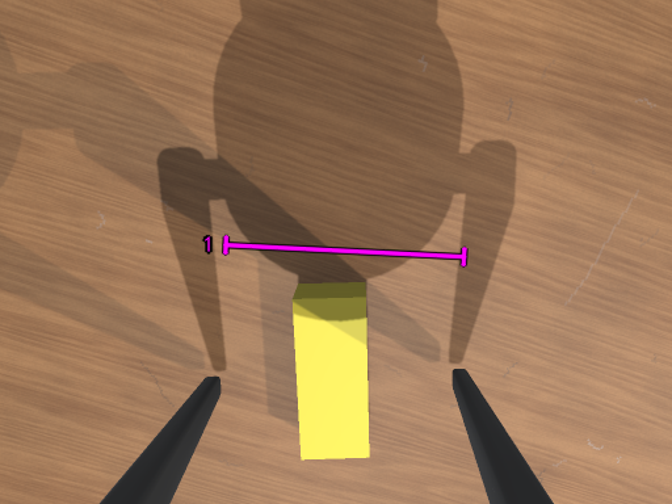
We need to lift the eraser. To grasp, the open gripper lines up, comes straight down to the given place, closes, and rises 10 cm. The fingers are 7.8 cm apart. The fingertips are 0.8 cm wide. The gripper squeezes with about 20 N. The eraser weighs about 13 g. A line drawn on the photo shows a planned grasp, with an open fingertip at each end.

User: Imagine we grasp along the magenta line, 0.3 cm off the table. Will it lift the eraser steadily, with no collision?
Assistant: No
